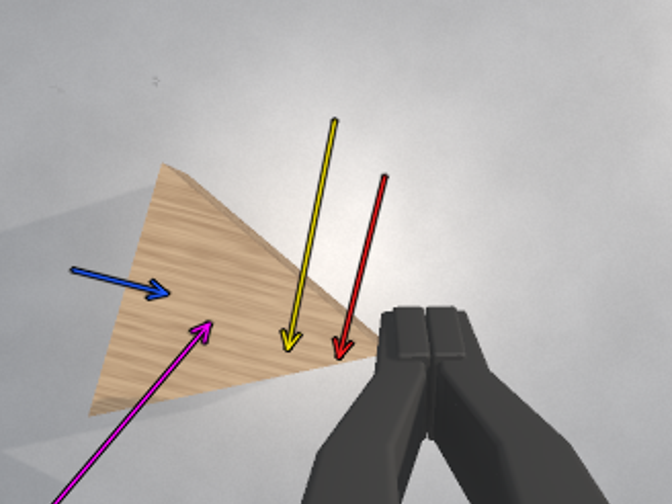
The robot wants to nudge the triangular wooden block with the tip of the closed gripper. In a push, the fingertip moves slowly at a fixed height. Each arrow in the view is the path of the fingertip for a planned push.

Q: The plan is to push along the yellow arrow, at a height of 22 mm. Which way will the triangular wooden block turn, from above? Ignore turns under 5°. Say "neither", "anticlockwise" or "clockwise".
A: clockwise
